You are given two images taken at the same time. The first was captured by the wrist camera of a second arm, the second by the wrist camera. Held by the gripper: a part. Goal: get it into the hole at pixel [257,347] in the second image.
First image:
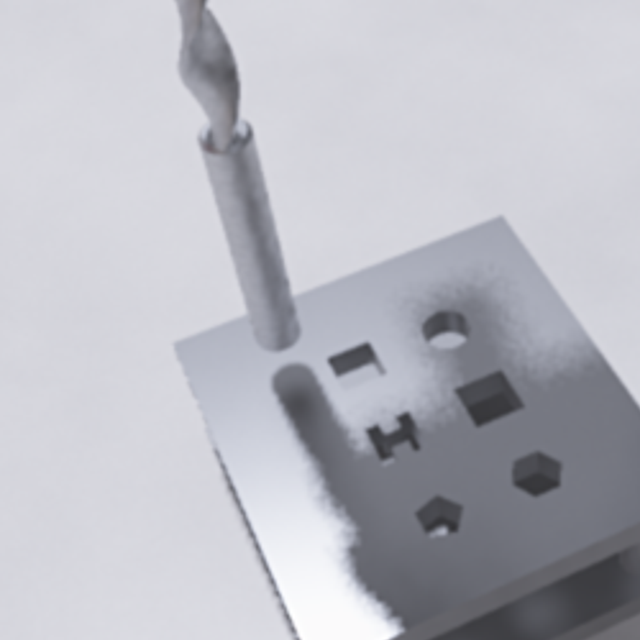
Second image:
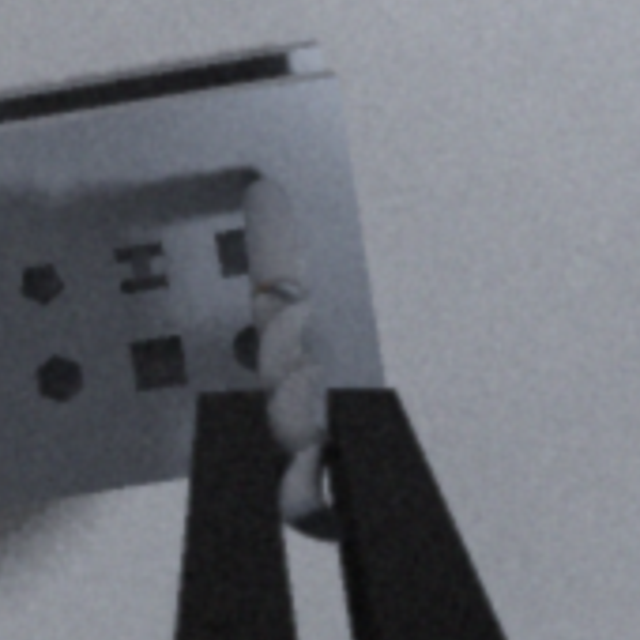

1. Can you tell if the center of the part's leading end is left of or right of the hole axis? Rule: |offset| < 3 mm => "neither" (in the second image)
Right
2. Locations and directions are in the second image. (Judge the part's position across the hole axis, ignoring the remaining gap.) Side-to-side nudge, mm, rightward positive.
-5.7 mm
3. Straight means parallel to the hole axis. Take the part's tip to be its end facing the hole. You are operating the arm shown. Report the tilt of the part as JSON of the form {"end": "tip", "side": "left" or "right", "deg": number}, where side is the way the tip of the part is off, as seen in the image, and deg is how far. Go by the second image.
{"end": "tip", "side": "right", "deg": 2}
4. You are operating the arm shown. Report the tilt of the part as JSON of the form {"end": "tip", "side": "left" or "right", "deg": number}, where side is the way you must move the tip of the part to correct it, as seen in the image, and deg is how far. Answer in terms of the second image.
{"end": "tip", "side": "left", "deg": 2}
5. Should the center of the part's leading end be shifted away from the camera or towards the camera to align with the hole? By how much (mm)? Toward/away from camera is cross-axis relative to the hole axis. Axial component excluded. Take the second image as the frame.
Away, 22.8 mm
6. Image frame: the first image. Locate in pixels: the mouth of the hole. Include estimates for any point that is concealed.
[446, 329]
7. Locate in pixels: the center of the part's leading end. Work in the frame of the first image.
[278, 336]
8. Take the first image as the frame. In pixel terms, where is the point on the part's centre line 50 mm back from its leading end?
[203, 50]
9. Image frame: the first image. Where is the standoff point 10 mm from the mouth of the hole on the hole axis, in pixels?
[440, 283]
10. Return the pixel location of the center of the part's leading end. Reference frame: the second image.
[266, 200]
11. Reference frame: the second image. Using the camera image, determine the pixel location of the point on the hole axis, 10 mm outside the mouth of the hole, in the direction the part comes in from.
[263, 376]
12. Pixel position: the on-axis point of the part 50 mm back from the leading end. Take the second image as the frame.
[286, 347]
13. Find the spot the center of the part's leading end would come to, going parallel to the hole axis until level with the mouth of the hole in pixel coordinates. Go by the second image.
[261, 185]
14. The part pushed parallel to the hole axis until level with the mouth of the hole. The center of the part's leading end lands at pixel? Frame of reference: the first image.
[287, 368]
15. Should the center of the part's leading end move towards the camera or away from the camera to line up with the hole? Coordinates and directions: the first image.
Away
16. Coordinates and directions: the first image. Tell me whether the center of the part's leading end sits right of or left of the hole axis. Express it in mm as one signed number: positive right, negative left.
-23.5
